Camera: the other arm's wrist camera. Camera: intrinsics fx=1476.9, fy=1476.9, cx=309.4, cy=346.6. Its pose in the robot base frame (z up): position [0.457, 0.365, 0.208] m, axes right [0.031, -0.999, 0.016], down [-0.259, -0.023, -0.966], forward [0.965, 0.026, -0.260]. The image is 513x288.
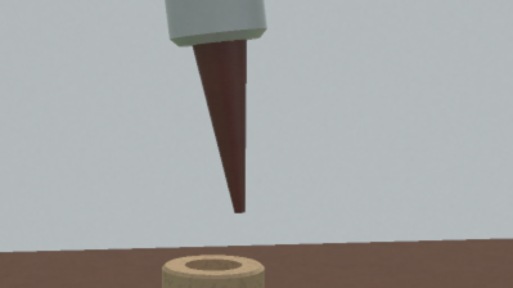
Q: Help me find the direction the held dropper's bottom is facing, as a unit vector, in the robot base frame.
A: [-0.08, -0.13, -0.99]
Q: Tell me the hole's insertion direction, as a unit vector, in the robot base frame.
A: [0.00, 0.00, -1.00]
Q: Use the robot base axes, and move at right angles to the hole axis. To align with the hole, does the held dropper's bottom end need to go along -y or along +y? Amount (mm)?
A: +y, 3 mm
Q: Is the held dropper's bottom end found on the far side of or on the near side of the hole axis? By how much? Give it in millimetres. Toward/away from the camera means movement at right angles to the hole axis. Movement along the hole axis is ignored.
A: Far side, 1 mm
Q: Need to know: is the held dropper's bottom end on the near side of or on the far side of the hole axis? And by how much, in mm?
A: Far side, 1 mm
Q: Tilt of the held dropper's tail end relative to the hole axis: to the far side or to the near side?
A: Far side
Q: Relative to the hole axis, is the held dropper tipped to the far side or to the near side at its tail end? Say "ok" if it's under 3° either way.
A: Far side
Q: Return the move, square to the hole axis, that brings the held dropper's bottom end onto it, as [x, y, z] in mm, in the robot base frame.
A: [-0.9, 3.2, 0.0]
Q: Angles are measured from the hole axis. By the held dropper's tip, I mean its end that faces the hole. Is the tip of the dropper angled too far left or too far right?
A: Too far right
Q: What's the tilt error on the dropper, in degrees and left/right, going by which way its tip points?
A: 7.0° right
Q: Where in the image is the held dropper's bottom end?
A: [239, 212]
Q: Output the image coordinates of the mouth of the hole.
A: [213, 264]
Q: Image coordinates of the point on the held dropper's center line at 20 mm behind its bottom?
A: [219, 46]
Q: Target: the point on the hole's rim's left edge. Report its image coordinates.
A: [184, 264]
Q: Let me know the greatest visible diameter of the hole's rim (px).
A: 57 px
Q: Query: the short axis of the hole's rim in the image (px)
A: 12 px
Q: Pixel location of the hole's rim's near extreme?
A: [213, 270]
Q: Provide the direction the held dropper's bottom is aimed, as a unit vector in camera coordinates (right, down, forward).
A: [0.11, 0.98, 0.18]
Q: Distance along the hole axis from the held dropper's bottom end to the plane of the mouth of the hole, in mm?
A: 6 mm
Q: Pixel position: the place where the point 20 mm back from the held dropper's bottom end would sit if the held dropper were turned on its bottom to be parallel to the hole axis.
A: [240, 45]
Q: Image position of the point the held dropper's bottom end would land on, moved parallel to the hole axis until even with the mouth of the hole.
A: [239, 263]
